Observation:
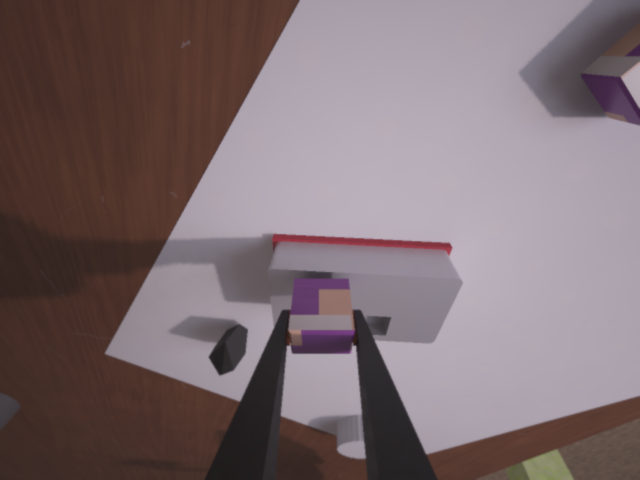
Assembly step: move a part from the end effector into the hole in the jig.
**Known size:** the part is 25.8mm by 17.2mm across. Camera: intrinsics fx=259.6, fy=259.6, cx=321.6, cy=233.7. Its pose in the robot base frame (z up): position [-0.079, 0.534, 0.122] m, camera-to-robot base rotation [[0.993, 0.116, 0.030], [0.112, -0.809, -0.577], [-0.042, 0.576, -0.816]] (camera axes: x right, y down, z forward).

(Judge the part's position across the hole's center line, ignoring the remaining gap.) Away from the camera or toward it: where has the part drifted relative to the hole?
Toward it
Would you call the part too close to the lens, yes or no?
Yes
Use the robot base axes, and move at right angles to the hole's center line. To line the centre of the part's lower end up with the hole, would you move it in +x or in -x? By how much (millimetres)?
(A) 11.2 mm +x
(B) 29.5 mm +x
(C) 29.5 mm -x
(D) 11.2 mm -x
B
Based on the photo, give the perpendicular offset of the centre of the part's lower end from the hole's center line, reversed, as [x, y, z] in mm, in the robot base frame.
[29.5, -31.6, 0.0]
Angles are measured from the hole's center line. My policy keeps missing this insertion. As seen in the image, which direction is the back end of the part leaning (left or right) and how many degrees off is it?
Right, 2 degrees
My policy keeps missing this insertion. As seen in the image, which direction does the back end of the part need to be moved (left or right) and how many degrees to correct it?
Left, 2 degrees
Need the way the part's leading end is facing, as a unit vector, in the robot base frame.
[-0.05, 0.03, -1.00]
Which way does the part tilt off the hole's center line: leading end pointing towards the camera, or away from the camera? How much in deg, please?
2° towards
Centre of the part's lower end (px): (321, 289)
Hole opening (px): (365, 325)
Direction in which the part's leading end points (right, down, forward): [0.00, -0.60, 0.80]
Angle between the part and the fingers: 0°
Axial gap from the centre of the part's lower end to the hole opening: 4.9 mm
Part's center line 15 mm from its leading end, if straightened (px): (320, 313)
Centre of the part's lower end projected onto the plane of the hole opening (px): (322, 281)
